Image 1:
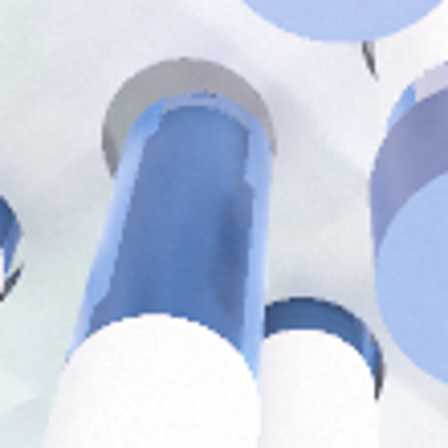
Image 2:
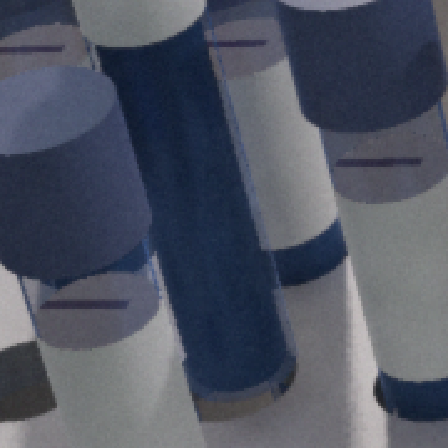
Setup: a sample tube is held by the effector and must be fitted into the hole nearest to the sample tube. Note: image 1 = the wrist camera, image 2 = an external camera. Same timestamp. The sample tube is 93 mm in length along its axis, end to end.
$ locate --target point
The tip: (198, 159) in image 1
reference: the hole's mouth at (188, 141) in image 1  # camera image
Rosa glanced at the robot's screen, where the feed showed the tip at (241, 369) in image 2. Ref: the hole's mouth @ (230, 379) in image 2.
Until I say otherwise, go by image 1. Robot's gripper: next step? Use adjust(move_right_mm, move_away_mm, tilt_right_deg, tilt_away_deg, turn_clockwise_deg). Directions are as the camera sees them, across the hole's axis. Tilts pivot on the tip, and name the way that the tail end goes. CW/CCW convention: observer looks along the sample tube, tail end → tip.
adjust(-1.1, -1.1, 0, 0, 0)
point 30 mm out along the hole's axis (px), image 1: (163, 281)
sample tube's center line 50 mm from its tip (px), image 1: (153, 435)
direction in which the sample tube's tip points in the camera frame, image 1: [-0.01, -0.41, 0.91]
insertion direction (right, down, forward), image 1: [-0.01, -0.41, 0.91]
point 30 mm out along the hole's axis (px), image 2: (167, 155)
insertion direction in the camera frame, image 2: [0.14, 0.83, 0.55]
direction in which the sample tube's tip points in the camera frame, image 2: [0.14, 0.83, 0.55]
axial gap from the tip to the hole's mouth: 1.1 mm
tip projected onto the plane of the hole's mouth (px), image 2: (243, 377)
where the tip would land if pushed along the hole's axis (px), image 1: (199, 154)
